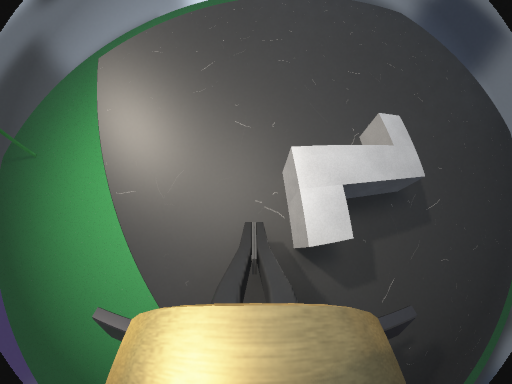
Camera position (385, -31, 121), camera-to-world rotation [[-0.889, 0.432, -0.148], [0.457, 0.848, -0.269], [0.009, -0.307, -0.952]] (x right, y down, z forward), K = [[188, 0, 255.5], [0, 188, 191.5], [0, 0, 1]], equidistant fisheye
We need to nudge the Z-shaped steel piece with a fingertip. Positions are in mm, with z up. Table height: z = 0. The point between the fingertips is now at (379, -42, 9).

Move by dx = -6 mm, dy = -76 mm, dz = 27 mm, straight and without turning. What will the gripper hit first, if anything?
Nothing

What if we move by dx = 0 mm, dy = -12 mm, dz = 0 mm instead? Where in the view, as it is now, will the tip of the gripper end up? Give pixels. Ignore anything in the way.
(245, 212)

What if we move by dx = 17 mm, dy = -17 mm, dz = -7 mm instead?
(218, 219)

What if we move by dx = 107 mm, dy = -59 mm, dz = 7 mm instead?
(93, 214)
